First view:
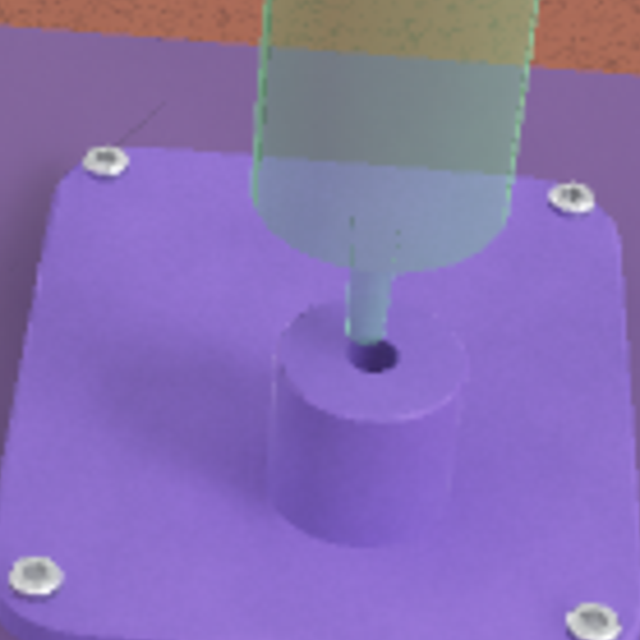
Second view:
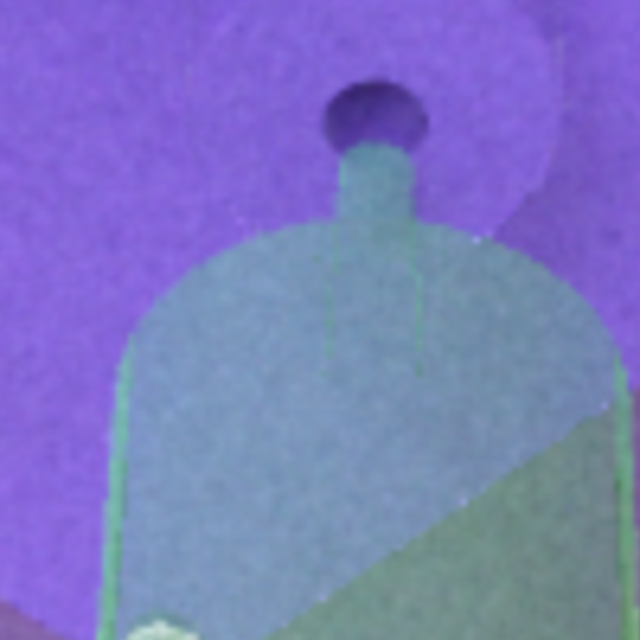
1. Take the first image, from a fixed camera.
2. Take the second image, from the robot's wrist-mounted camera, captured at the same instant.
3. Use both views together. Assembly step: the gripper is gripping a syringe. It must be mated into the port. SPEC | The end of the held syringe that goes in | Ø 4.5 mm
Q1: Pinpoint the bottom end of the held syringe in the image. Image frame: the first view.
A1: (364, 332)

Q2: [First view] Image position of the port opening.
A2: (371, 355)

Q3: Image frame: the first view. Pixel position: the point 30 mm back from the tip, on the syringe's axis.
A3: (393, 69)

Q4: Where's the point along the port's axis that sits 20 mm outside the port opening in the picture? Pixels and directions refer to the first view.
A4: (391, 188)

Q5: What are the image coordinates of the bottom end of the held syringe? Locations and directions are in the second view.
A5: (376, 172)

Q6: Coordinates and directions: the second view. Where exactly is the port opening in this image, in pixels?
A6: (375, 123)

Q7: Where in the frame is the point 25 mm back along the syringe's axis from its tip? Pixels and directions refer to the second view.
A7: (369, 558)

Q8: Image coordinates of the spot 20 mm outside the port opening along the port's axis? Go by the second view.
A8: (376, 418)

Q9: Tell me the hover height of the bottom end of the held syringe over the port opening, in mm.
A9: 2.1 mm

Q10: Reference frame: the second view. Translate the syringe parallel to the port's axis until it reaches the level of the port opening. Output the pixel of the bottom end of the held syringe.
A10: (376, 143)

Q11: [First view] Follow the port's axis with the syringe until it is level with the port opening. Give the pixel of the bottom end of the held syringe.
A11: (362, 348)

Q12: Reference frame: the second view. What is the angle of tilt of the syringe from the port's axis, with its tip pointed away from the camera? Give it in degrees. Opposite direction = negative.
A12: -0.9

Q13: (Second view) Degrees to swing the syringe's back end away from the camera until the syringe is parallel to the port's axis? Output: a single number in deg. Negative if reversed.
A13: -0.9

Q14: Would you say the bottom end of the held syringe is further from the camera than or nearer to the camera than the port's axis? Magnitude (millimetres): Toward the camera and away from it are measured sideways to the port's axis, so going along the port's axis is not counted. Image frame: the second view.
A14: further, 1.2 mm

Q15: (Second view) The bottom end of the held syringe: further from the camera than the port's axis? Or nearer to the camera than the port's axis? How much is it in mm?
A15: further, 1.2 mm

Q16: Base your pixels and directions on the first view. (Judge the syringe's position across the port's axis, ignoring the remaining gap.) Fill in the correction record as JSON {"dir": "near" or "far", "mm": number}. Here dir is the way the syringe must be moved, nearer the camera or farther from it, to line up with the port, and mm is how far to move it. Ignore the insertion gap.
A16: {"dir": "near", "mm": 0.8}

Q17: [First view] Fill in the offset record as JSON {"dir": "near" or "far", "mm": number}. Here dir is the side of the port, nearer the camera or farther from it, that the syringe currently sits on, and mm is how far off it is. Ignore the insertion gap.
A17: {"dir": "far", "mm": 0.8}

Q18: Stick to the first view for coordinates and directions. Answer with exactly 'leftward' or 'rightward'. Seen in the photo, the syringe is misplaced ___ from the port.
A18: leftward

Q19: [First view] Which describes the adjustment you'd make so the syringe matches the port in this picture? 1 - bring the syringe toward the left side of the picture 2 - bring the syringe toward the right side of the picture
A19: 2
